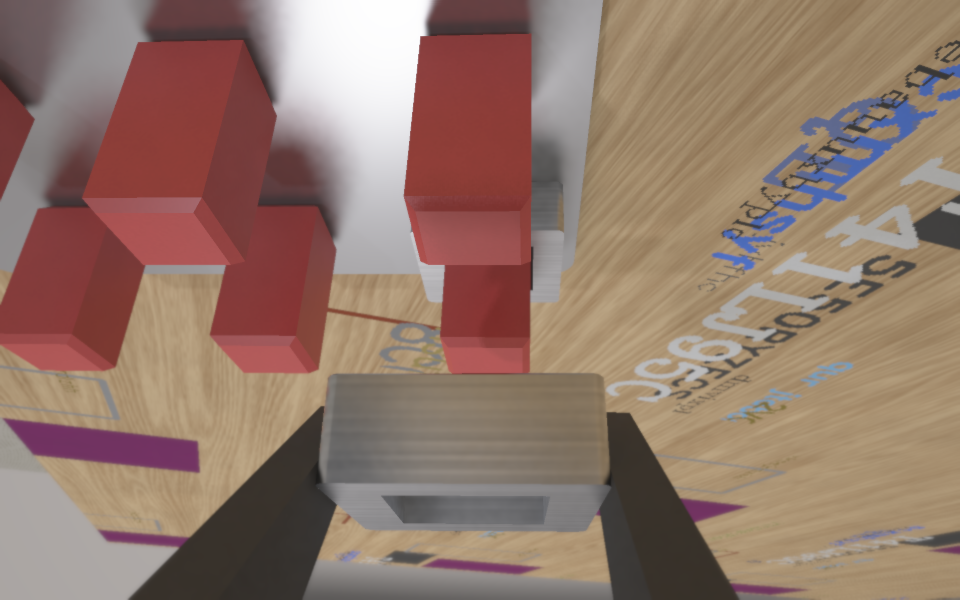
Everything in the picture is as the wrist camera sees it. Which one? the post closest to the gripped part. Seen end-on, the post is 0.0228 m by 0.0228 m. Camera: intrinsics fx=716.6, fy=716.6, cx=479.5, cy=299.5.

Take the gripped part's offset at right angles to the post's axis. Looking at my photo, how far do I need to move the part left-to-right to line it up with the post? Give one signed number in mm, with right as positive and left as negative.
-1 mm
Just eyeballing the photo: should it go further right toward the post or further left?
It should go further left.
